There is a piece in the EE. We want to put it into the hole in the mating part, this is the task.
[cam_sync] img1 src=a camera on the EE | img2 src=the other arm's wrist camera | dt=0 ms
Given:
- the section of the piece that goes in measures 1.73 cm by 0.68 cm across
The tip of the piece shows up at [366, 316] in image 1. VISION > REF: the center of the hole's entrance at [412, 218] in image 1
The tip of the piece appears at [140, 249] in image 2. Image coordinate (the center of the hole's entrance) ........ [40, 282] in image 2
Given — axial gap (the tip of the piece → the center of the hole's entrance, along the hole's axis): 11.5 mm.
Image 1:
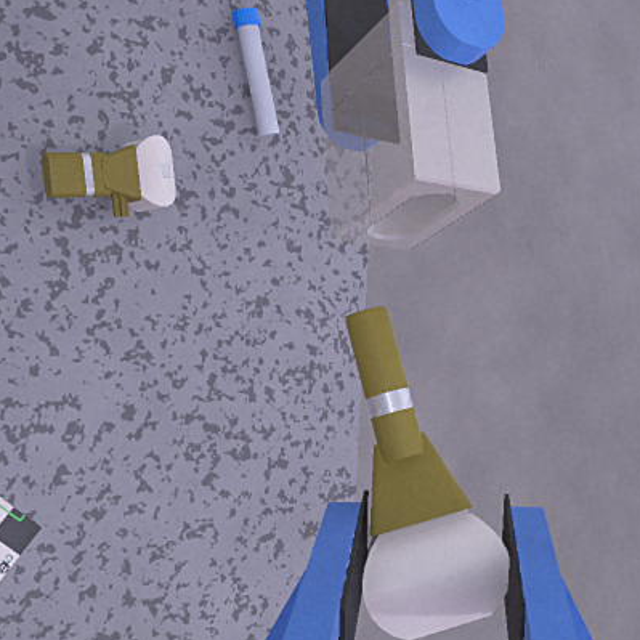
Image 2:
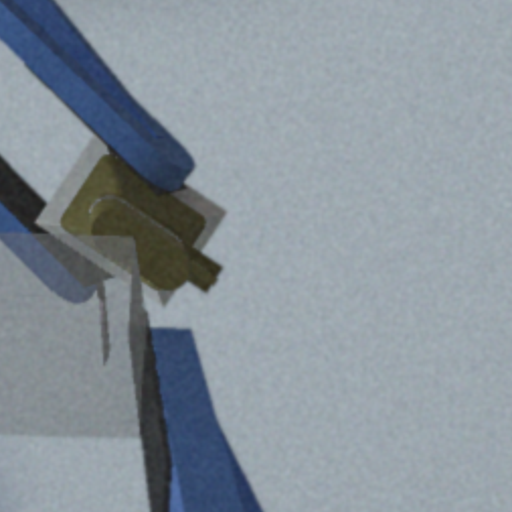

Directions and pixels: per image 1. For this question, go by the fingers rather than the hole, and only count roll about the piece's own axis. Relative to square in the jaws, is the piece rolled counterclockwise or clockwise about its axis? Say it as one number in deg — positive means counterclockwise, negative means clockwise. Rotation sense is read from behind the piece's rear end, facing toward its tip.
-3
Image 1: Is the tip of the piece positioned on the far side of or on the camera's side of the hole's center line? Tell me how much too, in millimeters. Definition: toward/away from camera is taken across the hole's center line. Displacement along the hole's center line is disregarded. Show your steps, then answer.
Image 1: tip at [366, 316], hole at [412, 218]
Image 2: tip at [140, 249], hole at [40, 282]
Let g be the gap along the axis, d the offset away from image 1's camera, and s the offset to the right in image 1
s ≈ -8.6 mm
In image 1 it looks 15.0 mm out along the axis: 0.93 g + 0.37 d + 0.01 s = 15.0
In image 2 it looks 14.7 mm across the axis (right is positive): 0.85 d - 0.53 s = 14.7
Solving: g = 11.5 mm, d = 11.9 mm
So: far side, 11.9 mm
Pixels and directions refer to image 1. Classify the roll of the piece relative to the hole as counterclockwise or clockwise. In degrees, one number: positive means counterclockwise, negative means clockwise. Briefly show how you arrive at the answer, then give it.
Across its tip, its midline runs from [346, 321] to [385, 311]
Matched to the hole, that would run from [348, 319] to [382, 313]
So it's rolled about 31° counterclockwise
So: 31
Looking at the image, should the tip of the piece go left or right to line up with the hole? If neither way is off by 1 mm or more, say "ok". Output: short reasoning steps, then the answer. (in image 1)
Tip at [366, 316], hole at [412, 218]
Gap along the axis ≈ 11.5 mm
Pushed straight in, it lands at [360, 249]
Its miss has a component of 54.3 px left
Scale that way ≈ 6.35 px/mm
Offset = 54.3 / 6.35 = 8.6 mm
So: right
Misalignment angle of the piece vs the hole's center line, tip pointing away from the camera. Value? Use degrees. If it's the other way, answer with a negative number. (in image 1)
-9
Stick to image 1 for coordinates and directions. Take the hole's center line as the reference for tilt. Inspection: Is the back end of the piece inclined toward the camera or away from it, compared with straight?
The back end is inclined 9° away from the camera.
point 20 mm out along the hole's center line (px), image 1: [424, 344]
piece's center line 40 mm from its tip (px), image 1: [431, 563]
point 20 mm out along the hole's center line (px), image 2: [42, 231]
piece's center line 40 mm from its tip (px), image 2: [131, 217]
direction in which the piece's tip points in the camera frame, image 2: [0.02, -0.03, -1.00]
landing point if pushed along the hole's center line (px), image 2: [145, 280]
